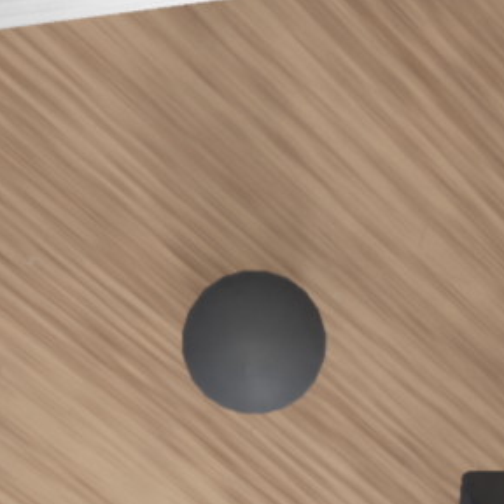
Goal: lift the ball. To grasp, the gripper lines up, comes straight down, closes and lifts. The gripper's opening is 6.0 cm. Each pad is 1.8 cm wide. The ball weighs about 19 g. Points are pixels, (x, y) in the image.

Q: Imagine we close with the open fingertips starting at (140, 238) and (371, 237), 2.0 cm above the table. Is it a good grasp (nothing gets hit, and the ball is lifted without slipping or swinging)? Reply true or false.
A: false
